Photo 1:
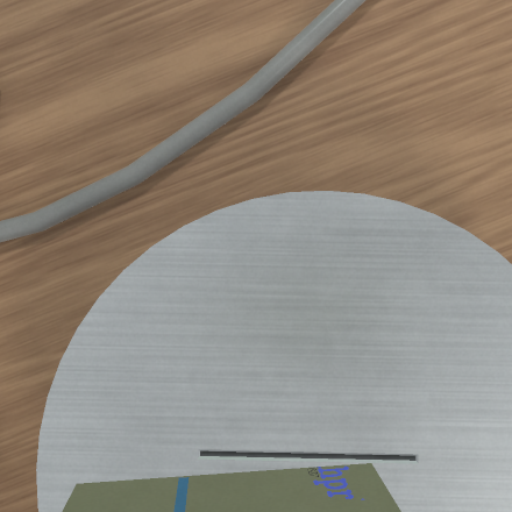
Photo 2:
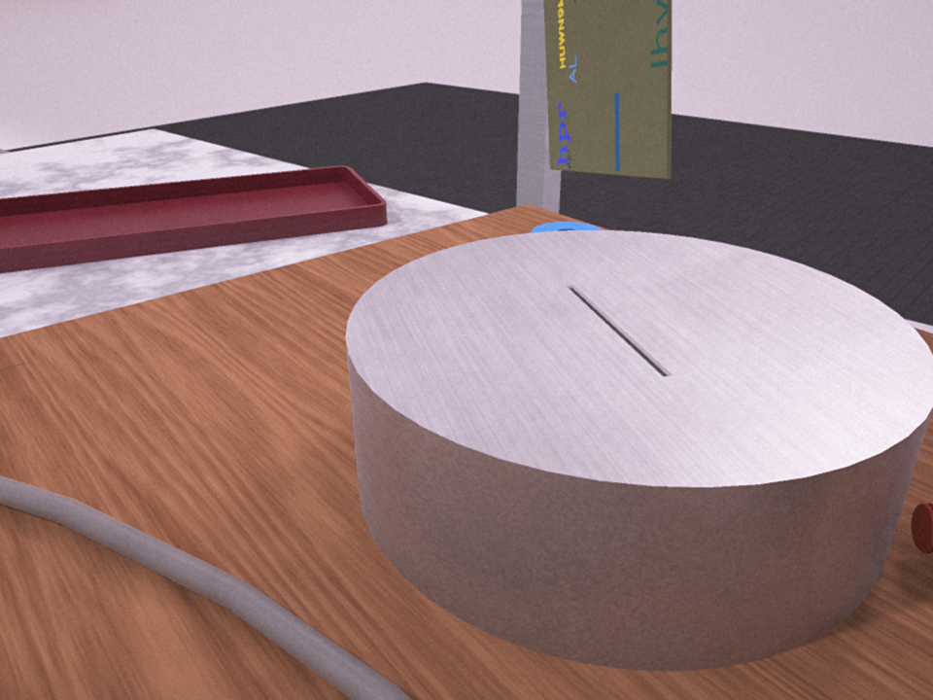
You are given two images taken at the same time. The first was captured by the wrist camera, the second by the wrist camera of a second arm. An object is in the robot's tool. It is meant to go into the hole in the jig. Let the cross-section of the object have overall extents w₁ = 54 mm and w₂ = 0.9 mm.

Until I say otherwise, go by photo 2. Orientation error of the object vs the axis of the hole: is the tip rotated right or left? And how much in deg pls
6 degrees right
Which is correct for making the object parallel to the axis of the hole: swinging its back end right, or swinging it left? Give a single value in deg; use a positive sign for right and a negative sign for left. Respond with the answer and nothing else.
6
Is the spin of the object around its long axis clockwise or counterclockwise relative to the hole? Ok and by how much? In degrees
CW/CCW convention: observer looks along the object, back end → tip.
1 degree counterclockwise
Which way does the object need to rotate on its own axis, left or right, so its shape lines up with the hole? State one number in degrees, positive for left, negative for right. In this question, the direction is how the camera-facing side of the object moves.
1
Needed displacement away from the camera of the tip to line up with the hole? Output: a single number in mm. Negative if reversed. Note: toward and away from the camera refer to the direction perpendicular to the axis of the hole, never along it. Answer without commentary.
16.3
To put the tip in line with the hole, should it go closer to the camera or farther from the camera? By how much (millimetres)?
16.3 mm farther
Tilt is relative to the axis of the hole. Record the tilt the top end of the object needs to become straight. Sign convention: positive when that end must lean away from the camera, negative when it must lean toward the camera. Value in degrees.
-10°
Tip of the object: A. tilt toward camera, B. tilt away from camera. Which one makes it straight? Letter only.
B
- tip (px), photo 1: [230, 474]
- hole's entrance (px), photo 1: [307, 456]
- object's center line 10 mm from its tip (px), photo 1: [231, 497]
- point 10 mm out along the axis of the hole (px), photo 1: [305, 472]
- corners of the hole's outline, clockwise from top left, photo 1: [203, 451], [412, 456], [411, 461], [203, 456]
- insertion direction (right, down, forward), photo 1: [0.01, 0.01, 1.00]
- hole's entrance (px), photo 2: [613, 325]
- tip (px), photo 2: [601, 173]
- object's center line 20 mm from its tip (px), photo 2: [599, 73]
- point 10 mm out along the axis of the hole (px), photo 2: [616, 288]
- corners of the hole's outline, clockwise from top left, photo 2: [570, 287], [574, 287], [666, 372], [661, 373]
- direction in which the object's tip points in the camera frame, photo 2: [0.07, 0.96, 0.28]
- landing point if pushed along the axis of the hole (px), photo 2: [587, 352]
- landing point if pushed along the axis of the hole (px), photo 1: [260, 406]
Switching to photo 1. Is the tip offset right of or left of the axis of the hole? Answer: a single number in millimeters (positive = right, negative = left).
-14.8
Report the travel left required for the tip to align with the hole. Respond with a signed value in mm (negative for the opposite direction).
-14.8
